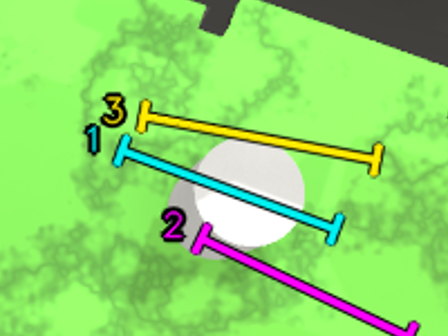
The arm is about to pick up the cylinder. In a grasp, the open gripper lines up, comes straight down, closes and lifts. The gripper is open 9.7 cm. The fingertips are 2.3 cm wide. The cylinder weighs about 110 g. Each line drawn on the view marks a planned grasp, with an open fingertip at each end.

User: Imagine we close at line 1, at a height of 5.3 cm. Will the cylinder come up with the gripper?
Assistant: Yes
